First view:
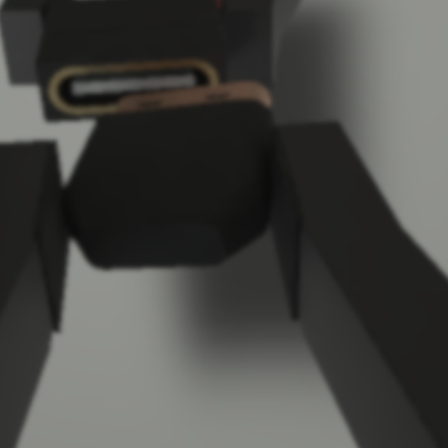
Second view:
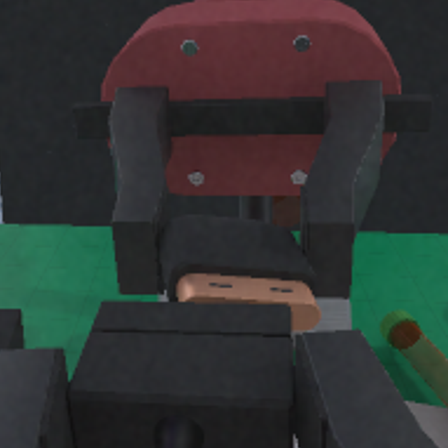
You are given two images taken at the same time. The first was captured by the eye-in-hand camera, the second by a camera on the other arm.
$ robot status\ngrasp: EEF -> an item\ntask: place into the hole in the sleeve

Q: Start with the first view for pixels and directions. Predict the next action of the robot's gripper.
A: Tilt the item's back end 13° right, pivoting on its leading end. Roll it 12° clockwise, as seen from its back end. Shift the item 9 mm left. Then slide it straight in.
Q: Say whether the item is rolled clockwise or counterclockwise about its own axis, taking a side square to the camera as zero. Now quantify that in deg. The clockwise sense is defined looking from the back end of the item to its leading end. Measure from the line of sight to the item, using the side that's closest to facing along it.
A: 28° counterclockwise
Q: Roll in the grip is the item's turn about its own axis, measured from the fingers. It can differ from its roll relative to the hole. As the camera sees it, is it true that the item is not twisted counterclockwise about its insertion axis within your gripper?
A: No
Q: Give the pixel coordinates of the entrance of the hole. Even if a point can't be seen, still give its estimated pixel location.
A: [133, 87]
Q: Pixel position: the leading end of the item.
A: [191, 104]
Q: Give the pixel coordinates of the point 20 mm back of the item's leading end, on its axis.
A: [168, 186]
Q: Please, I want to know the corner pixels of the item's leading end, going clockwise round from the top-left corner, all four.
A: [114, 96], [264, 78], [272, 112], [125, 127]
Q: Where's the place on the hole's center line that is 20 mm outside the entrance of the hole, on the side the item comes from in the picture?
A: [132, 162]
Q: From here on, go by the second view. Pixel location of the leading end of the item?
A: [252, 313]
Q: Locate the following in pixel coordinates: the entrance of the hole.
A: [195, 333]
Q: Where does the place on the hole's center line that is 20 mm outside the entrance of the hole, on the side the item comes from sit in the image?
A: [205, 272]
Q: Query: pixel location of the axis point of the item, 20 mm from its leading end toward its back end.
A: [231, 258]
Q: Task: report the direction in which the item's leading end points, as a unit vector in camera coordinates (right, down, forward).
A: [0.09, 0.42, -0.90]
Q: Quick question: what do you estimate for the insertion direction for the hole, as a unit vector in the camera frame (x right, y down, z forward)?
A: [-0.14, 0.43, -0.89]
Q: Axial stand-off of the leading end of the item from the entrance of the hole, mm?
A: 5 mm
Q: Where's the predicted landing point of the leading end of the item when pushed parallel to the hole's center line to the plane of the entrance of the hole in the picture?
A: [251, 331]
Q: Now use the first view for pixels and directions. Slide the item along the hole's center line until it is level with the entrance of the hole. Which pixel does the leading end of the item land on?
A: [189, 86]
